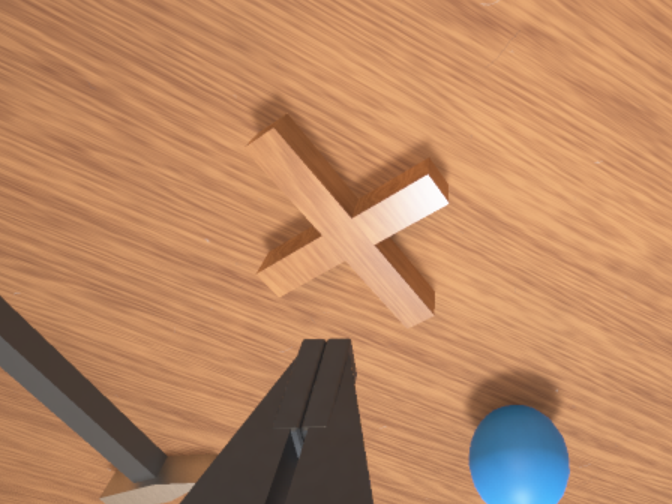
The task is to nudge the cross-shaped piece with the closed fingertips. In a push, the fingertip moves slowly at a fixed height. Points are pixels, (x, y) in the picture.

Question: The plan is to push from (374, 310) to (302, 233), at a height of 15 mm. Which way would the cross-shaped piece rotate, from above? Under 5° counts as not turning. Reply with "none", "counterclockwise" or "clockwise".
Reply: clockwise
